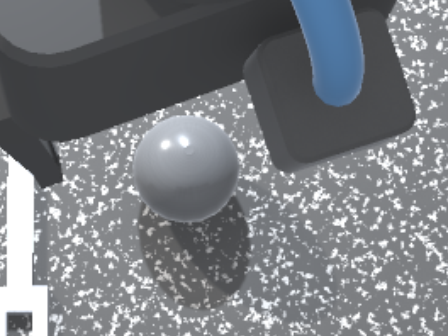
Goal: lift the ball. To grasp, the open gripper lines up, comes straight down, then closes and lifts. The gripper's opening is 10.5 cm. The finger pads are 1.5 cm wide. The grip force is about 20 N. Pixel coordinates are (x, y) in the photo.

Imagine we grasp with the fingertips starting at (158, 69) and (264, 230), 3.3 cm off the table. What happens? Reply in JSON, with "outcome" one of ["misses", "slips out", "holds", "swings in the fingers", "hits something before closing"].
{"outcome": "holds"}
